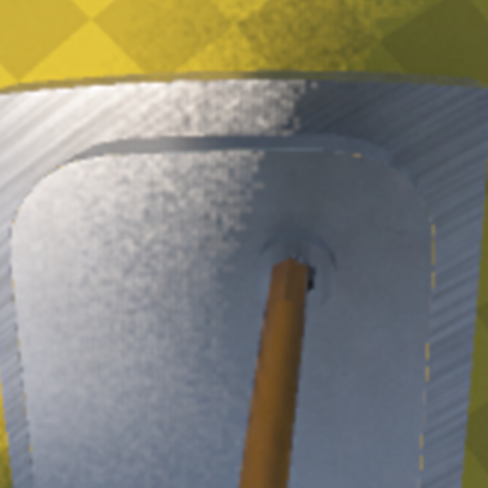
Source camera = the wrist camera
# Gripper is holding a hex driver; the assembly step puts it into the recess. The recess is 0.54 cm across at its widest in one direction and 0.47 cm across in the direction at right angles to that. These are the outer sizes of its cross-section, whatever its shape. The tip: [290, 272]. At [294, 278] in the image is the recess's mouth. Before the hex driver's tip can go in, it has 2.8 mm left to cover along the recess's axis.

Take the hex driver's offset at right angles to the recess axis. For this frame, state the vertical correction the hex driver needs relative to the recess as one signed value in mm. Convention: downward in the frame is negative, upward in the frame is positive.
-1 mm
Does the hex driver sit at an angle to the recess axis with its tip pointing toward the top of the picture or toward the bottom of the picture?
Up
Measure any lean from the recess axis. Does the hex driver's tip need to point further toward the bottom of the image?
Yes
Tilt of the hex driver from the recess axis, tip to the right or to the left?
Right
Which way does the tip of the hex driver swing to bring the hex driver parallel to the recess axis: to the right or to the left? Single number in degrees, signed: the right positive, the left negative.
-2
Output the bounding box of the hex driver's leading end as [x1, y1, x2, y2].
[272, 257, 308, 287]
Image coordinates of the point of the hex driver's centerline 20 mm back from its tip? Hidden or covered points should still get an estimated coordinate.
[278, 367]
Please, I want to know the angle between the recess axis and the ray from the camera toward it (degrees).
14
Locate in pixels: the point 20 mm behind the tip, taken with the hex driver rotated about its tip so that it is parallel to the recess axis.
[284, 315]
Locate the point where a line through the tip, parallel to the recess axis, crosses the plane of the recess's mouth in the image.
[291, 267]
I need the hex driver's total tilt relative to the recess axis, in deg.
18
